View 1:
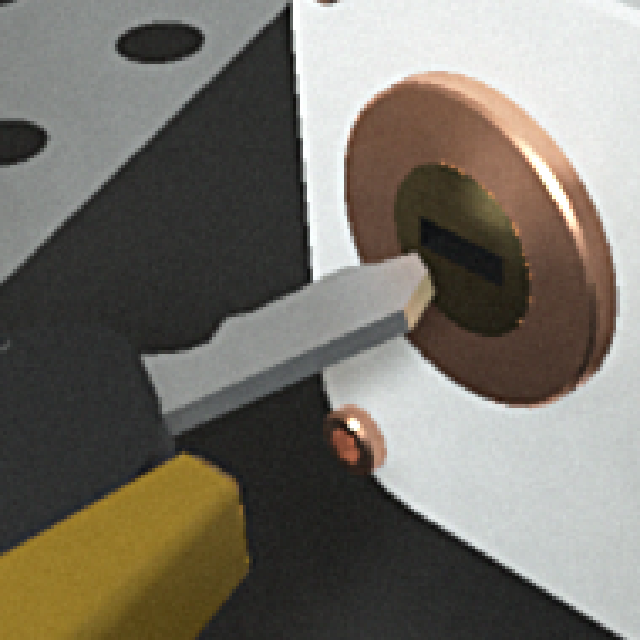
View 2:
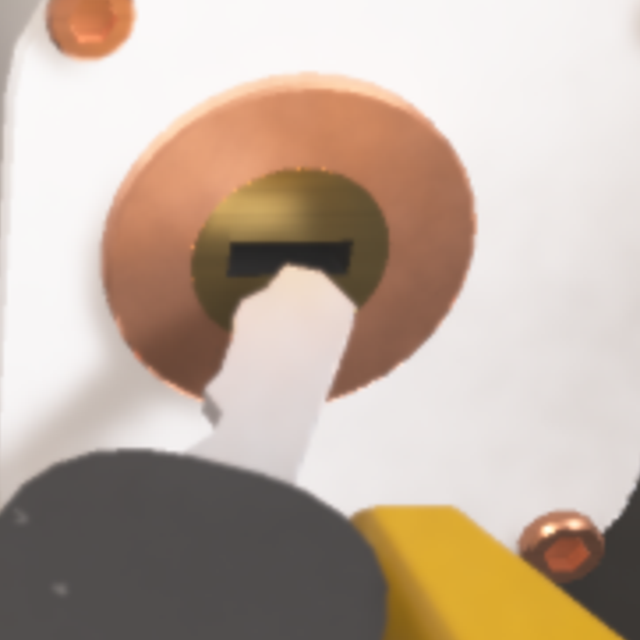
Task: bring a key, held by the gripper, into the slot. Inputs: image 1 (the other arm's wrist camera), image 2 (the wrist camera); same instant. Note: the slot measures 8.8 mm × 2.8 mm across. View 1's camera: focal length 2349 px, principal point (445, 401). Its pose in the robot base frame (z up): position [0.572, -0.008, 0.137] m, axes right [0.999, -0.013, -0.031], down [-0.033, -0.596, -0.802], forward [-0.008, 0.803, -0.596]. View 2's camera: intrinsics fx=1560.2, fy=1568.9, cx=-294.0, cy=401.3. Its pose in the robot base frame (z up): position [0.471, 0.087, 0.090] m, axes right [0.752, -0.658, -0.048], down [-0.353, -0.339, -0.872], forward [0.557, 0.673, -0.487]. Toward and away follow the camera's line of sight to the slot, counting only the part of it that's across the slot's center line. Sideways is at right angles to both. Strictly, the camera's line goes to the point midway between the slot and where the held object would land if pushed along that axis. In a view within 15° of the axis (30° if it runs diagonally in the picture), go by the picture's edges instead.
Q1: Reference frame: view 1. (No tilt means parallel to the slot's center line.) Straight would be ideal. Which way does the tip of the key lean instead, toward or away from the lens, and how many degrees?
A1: Toward the lens, 28°
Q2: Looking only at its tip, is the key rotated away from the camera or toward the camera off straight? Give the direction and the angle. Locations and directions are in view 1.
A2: Toward the camera, 28°
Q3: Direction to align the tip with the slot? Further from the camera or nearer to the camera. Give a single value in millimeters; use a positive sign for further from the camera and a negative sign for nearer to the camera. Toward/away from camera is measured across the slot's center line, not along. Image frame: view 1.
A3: 0.0
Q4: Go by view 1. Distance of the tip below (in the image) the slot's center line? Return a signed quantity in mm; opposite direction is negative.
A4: 0.0
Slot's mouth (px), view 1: (461, 251)
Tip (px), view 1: (425, 272)
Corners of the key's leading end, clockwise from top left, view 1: (415, 252), (427, 270), (434, 292), (422, 274)
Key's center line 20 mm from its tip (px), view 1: (175, 382)
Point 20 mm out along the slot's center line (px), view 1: (261, 367)
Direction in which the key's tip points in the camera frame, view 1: [0.91, -0.40, 0.11]
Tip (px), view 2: (302, 281)
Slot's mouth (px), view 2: (289, 258)
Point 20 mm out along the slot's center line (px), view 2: (368, 389)
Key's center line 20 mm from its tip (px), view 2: (227, 464)
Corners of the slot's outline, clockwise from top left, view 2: (230, 242), (353, 240), (347, 275), (226, 276)
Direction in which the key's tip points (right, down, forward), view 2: [0.47, -0.63, 0.61]
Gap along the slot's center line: 3.8 mm
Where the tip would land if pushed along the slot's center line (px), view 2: (288, 259)
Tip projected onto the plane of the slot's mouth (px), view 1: (461, 251)
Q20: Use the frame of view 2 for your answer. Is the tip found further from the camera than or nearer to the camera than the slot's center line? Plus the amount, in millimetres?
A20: 0.0 mm
